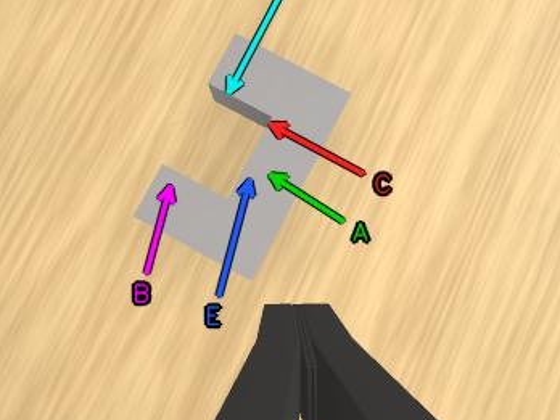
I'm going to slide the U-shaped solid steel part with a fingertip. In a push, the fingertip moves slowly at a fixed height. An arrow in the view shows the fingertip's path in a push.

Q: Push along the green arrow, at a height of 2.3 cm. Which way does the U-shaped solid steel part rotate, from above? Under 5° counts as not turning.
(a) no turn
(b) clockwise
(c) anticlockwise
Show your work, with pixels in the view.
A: The push goes from [342, 220] to [271, 175].
In the view, it goes mostly left.
The center of mass is at [252, 163].
The push's line passes through the center of mass.
Pushing left, through the center of mass, slides it with almost no turn.
Answer: a
